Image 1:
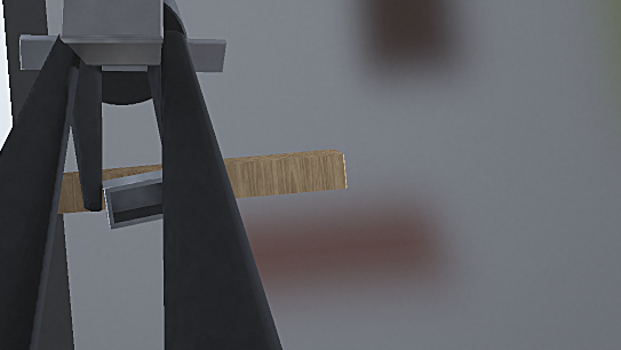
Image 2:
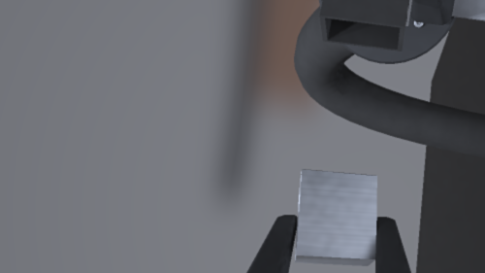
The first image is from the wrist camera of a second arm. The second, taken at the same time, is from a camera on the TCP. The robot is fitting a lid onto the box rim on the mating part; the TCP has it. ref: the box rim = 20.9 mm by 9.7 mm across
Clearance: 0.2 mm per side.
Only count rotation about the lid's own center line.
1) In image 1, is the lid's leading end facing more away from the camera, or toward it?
toward
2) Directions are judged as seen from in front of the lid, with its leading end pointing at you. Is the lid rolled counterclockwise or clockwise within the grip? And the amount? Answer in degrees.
counterclockwise, 10°
